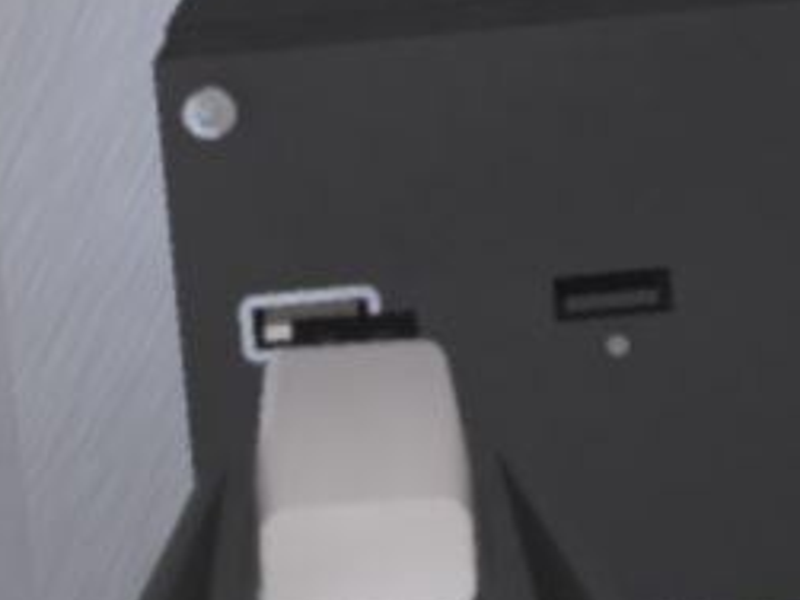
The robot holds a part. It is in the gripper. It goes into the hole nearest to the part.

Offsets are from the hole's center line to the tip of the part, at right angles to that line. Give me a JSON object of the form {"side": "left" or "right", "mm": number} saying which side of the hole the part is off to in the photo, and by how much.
{"side": "right", "mm": 4.3}
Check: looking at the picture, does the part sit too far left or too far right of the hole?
Too far right
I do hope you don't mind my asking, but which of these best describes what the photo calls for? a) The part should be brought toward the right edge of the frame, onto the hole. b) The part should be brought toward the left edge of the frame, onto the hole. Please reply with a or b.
b
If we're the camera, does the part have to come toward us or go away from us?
away from us
